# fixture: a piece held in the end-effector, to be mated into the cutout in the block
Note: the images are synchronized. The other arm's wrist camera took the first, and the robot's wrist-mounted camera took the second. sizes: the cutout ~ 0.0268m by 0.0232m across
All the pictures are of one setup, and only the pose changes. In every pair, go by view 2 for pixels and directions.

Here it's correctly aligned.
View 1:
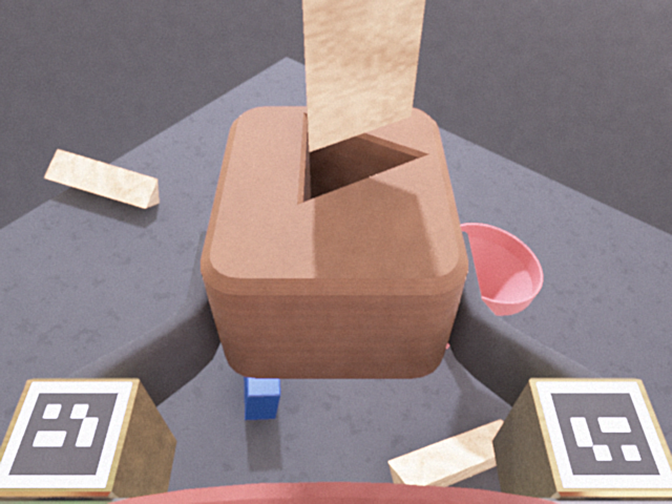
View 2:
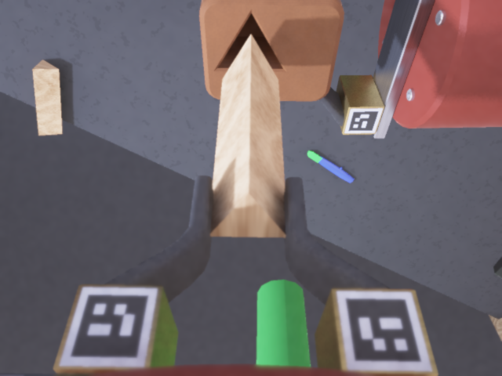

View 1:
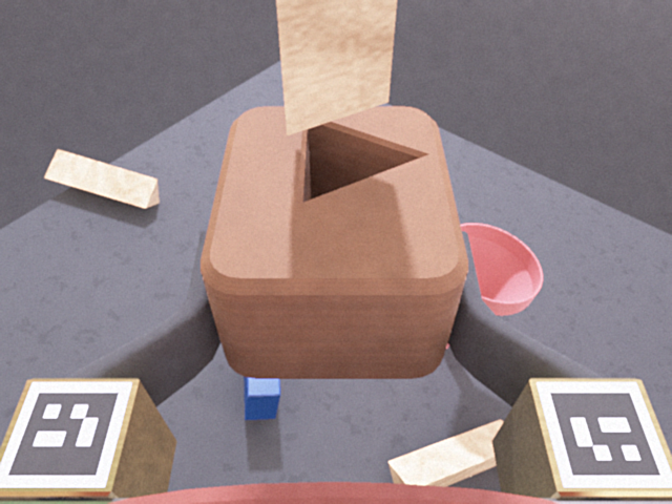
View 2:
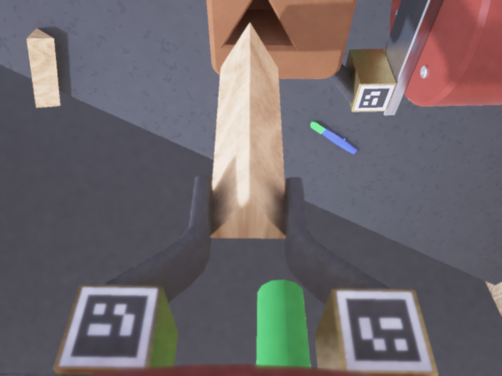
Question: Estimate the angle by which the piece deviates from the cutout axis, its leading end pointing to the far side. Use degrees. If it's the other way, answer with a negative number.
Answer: 0

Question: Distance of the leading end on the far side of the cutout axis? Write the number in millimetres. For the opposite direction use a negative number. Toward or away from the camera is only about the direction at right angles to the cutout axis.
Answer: 4.0

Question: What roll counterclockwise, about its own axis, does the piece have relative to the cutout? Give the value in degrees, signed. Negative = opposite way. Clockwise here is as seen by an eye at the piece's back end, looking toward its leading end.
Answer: 0

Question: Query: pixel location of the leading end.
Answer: x=249, y=53

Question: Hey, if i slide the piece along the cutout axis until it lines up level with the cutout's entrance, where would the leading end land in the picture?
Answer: x=249, y=38

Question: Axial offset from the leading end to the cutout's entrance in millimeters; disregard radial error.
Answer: 9.5 mm

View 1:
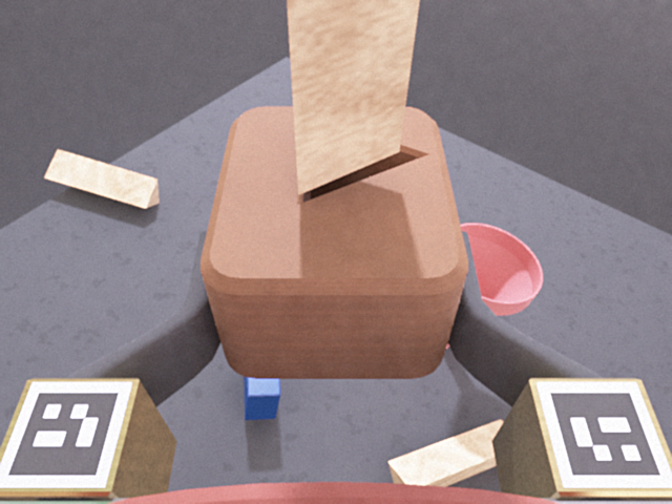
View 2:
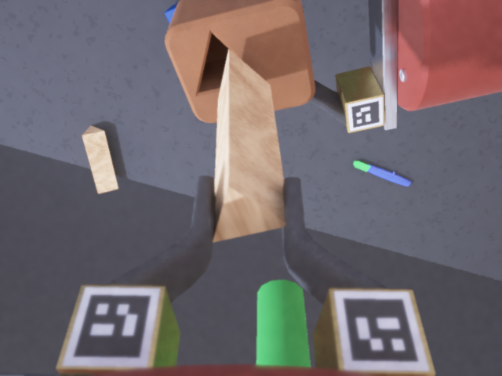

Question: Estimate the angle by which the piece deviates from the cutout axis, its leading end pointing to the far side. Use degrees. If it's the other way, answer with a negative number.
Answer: 2

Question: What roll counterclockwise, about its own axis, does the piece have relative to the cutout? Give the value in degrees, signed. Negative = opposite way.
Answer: 2

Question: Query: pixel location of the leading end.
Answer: x=239, y=78

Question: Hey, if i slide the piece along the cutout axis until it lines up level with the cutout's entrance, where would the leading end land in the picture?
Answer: x=239, y=72

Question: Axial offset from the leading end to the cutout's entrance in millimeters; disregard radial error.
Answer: 4.8 mm
